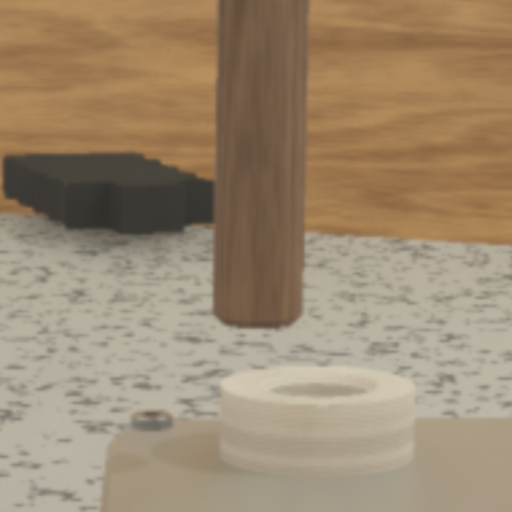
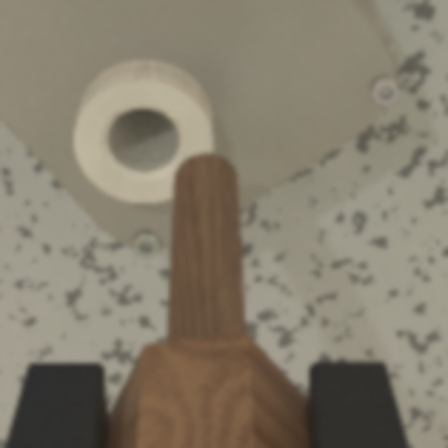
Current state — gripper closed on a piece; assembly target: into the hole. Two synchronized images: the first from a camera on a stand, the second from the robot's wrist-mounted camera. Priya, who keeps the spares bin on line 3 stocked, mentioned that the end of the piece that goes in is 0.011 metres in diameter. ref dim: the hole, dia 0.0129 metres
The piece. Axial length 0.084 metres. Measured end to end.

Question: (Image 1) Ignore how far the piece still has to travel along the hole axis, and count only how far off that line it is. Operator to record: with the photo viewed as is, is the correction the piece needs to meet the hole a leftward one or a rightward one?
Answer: Rightward
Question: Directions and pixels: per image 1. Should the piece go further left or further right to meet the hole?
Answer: right
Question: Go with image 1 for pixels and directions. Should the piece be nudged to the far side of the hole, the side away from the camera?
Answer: Yes
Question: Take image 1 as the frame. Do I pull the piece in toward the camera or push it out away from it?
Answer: Push it out away from the camera, 8 mm.
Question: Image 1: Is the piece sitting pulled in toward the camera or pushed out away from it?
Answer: Pulled in toward the camera, 8 mm.
